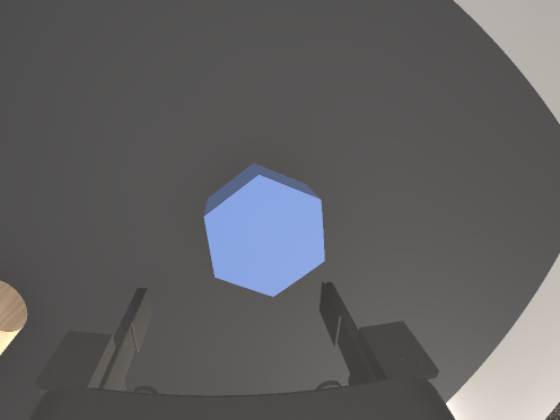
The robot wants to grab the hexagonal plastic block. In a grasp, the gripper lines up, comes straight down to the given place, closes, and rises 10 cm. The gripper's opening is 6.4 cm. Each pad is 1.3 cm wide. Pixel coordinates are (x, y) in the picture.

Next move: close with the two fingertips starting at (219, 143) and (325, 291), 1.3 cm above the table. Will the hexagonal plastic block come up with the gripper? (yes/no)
yes
